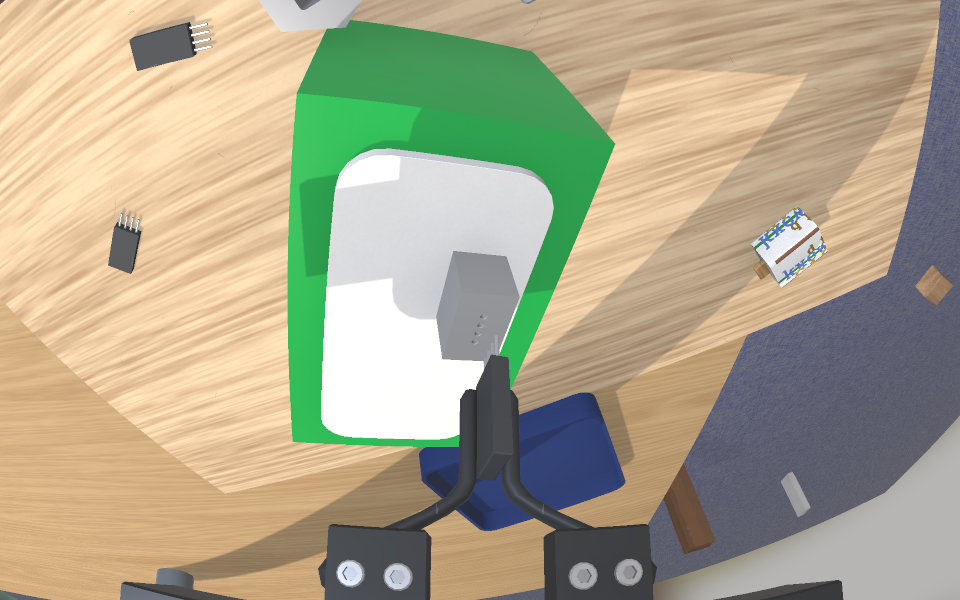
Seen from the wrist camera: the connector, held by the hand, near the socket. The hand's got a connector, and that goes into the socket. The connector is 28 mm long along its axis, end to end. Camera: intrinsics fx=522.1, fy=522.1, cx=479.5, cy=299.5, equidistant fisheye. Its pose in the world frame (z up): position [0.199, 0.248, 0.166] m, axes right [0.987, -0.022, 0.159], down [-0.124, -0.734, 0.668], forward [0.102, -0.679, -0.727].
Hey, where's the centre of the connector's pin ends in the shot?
(491, 348)
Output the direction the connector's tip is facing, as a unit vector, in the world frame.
[0.15, 0.04, -0.99]
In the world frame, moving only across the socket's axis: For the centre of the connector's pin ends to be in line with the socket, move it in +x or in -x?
-x
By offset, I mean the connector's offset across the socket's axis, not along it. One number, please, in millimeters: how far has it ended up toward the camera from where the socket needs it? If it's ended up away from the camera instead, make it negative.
-0.8 mm
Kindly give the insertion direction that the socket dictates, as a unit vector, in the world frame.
[0.00, 0.00, -1.00]
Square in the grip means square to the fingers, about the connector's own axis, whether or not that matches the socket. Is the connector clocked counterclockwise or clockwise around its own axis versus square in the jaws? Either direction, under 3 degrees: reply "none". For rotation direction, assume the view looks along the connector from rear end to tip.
clockwise
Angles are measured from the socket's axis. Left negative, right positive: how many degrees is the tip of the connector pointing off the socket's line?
9°
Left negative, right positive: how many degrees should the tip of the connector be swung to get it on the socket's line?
-9°
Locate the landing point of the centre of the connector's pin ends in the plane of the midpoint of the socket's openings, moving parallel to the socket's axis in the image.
(486, 330)
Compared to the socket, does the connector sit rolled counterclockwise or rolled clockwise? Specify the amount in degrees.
clockwise, 1 degree
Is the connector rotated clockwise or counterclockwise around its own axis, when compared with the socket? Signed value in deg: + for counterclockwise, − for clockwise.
-1
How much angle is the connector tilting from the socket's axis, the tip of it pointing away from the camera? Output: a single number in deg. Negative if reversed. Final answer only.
-1
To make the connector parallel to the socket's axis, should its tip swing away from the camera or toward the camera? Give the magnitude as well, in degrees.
away, 1 degree
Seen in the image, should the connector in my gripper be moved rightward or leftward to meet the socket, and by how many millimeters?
Leftward, 1.5 mm
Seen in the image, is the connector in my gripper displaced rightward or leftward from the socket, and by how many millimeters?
Rightward, 1.5 mm
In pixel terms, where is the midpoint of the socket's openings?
(479, 329)
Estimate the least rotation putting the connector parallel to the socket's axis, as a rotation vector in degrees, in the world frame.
[-2, 9, 0]
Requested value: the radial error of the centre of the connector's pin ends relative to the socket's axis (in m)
0.0017 m
